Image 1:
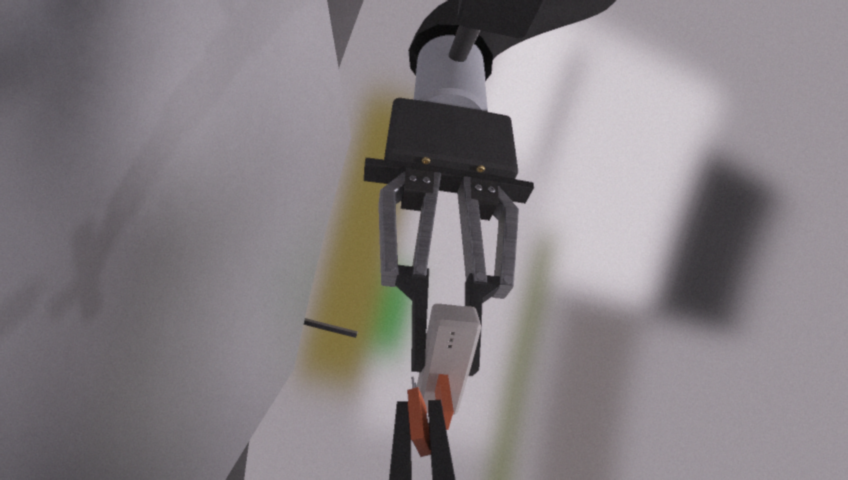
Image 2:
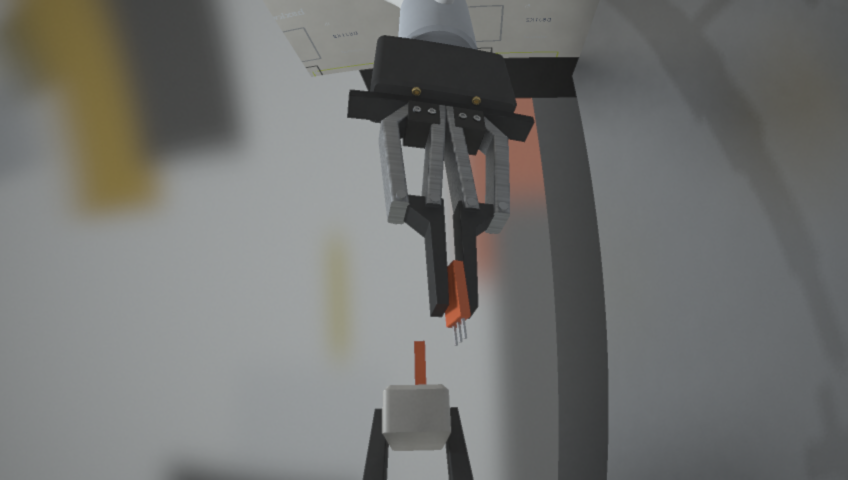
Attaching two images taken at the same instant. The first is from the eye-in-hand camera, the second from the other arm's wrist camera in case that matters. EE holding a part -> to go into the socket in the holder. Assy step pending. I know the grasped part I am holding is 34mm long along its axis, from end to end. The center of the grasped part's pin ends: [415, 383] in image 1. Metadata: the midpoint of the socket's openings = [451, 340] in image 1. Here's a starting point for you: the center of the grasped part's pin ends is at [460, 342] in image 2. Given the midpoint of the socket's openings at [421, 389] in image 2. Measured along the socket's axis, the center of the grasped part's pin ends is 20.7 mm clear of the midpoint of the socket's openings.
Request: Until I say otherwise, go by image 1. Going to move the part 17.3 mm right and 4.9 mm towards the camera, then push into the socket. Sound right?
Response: Not yet. Swing the part's rear end 3° towards the camera, pivoting on its tip. Roll it 25° clockwise, as seen from its rear end. Then make that move, and slide it straight in.

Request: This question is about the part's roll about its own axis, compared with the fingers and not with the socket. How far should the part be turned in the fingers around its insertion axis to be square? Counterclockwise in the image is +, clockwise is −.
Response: -15°

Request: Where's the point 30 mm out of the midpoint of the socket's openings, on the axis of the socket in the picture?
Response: [459, 384]

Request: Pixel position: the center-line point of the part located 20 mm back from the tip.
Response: [418, 419]

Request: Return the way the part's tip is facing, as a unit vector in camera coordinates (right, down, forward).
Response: [-0.08, -0.42, 0.90]

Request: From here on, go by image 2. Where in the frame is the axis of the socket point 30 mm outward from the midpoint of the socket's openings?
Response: [419, 310]

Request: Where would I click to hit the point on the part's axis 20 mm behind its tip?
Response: [455, 296]

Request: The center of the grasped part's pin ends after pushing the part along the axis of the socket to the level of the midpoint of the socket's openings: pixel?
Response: [464, 394]

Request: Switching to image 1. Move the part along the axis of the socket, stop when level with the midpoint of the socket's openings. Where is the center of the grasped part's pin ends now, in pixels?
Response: [413, 353]
